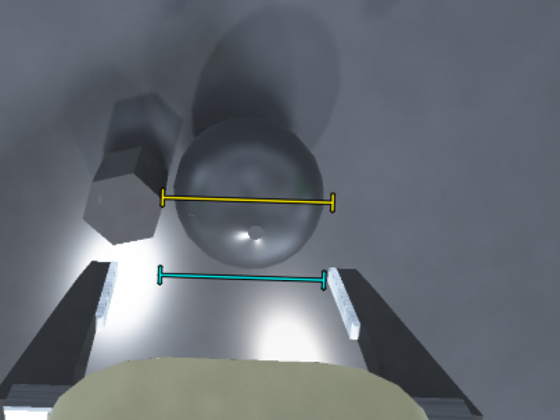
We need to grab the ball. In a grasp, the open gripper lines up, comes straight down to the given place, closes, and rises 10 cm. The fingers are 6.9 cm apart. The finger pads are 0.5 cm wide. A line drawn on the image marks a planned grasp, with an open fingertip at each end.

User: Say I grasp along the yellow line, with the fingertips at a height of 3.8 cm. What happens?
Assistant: It's held firmly, and lifts cleanly.
